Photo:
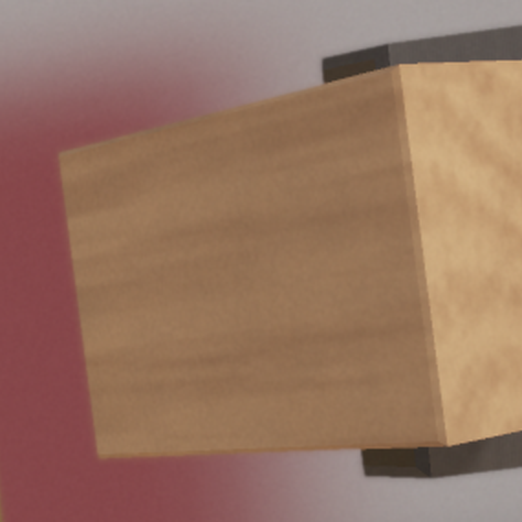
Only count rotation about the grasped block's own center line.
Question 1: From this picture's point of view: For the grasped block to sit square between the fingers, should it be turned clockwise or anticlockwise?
clockwise
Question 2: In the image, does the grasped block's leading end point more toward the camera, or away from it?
toward
